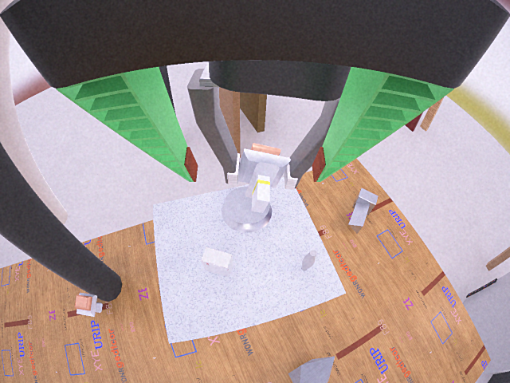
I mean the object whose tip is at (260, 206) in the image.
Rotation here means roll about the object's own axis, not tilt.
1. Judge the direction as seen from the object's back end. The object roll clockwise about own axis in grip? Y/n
No
